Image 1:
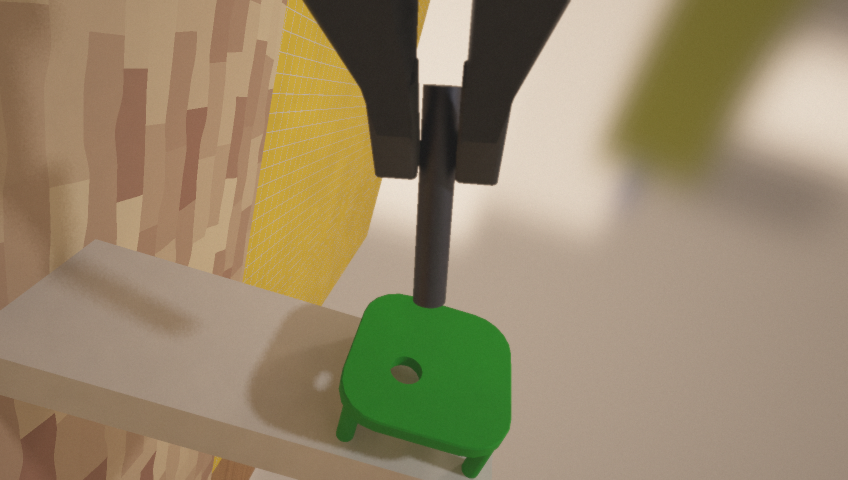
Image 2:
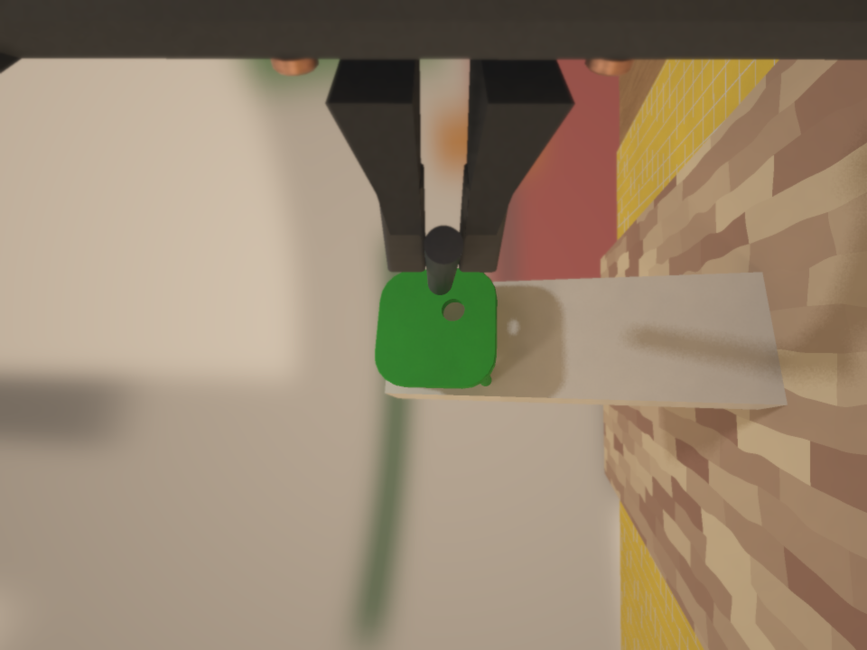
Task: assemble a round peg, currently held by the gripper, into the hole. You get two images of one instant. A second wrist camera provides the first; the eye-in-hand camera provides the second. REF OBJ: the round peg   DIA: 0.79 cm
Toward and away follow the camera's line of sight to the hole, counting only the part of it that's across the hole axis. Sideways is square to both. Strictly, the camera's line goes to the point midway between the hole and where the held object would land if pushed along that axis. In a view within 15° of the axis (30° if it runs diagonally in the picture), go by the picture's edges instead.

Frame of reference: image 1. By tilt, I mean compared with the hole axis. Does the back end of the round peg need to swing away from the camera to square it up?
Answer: No
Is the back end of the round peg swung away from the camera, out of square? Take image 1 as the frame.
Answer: Yes
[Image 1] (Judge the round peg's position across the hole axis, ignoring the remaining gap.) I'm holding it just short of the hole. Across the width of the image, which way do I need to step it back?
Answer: To the right.
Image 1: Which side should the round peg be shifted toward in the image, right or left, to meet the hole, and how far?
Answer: Right, 0.7 mm
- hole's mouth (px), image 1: (406, 369)
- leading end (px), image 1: (429, 300)
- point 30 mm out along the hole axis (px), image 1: (435, 291)
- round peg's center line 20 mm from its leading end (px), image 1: (434, 220)
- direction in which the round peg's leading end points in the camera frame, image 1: [-0.05, 0.93, 0.37]
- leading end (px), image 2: (440, 283)
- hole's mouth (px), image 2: (452, 309)
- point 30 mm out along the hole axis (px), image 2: (435, 279)
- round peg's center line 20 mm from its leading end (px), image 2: (441, 271)
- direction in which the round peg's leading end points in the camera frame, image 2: [0.00, 0.05, 1.00]
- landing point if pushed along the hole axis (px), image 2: (454, 309)
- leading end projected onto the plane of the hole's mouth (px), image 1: (403, 369)
